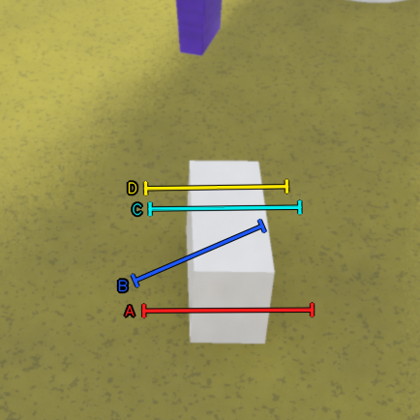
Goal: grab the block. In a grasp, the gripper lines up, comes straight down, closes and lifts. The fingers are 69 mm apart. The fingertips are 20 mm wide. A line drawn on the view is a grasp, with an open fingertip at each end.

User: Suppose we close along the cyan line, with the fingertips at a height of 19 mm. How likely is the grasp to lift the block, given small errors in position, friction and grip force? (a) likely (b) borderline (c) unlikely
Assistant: a
